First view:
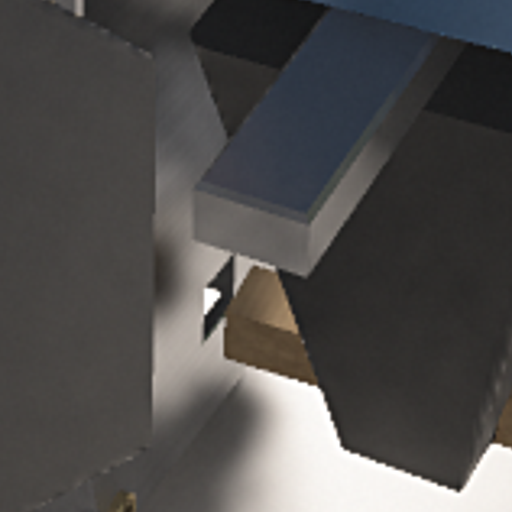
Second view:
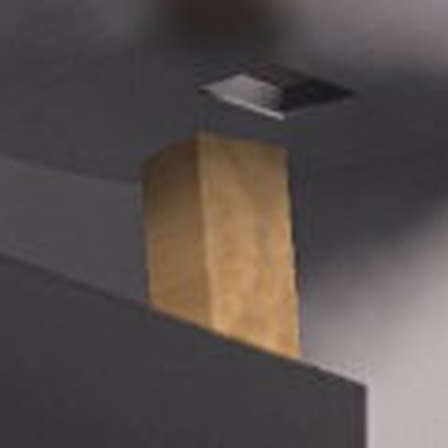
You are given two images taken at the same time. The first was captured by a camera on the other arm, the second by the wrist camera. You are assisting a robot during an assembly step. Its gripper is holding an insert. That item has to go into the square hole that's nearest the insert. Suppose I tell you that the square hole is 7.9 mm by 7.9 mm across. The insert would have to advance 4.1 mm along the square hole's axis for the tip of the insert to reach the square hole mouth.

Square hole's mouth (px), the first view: [220, 296]
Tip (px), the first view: [237, 311]
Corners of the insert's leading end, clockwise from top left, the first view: [252, 264], [249, 311], [222, 357], [225, 310]
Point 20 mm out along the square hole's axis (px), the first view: [389, 350]
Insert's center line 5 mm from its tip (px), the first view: [281, 324]
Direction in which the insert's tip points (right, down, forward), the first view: [-0.85, -0.32, 0.42]
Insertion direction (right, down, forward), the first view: [-0.81, -0.33, 0.49]
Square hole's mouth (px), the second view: [278, 92]
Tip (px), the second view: [211, 154]
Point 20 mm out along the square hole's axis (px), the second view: [278, 374]
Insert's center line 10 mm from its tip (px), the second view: [222, 293]
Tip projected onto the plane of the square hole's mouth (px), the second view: [211, 96]
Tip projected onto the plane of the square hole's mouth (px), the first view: [203, 300]
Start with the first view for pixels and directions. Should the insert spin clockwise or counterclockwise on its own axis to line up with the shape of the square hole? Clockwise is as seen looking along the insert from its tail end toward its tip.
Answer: Clockwise
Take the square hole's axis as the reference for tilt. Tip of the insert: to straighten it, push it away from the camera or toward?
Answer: Away
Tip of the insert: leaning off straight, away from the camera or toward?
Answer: Toward
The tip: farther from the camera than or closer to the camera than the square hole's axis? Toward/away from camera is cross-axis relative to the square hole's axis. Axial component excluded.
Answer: Closer
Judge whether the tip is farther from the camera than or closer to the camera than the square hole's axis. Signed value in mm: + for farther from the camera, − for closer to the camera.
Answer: -5
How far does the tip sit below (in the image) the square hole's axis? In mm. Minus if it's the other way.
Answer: 1
